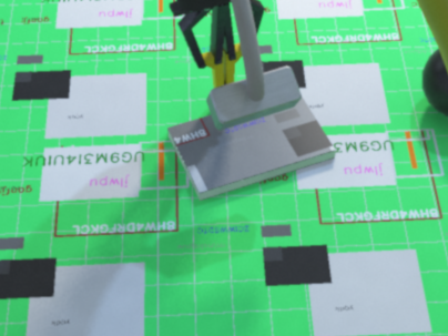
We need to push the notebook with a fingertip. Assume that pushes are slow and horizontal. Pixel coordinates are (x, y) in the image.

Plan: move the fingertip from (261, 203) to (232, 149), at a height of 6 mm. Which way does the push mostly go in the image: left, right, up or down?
up

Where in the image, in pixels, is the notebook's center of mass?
(250, 142)

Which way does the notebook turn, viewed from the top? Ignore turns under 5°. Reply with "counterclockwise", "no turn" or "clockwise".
clockwise
